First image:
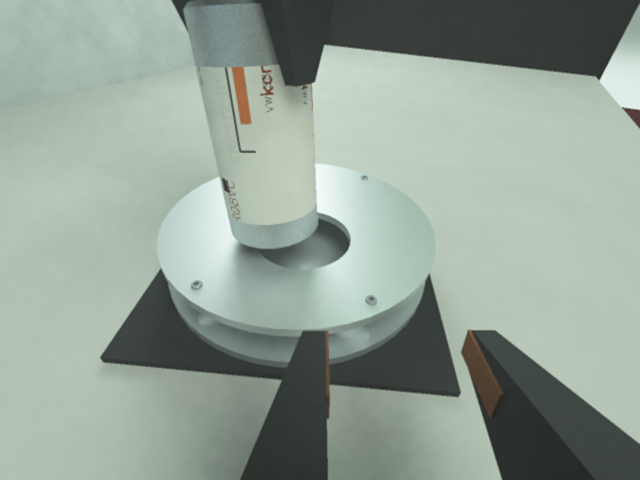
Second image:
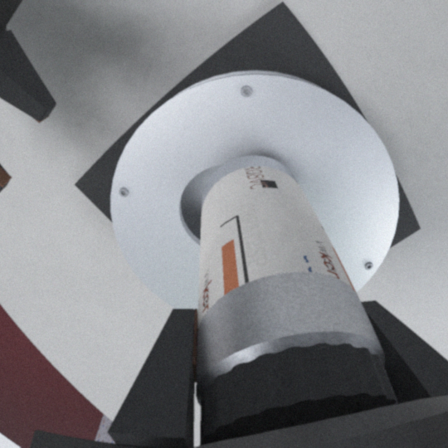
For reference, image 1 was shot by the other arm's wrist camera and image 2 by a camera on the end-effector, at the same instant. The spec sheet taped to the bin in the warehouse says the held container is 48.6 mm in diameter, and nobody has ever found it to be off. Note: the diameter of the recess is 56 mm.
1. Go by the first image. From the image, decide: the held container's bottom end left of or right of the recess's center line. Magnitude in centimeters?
1.58 cm left
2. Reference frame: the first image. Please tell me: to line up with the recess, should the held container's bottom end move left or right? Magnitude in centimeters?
1.58 cm right
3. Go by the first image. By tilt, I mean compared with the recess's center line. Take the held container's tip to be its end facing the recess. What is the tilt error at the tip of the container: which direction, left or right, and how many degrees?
Right, 4°
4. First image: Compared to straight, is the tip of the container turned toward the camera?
Yes
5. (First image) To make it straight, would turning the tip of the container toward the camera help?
No
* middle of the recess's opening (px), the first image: (303, 236)
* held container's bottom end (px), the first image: (275, 226)
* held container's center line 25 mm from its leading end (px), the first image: (270, 185)
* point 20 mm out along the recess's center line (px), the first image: (303, 207)
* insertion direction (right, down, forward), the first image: [-0.04, 0.79, 0.62]
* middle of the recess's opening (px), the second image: (230, 213)
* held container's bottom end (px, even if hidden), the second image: (251, 200)
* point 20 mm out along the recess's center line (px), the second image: (228, 233)
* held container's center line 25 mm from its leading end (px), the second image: (258, 227)
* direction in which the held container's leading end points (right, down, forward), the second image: [0.00, -0.52, 0.85]
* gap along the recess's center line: 0.75 cm
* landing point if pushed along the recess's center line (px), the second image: (251, 194)
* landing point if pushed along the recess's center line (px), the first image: (275, 237)
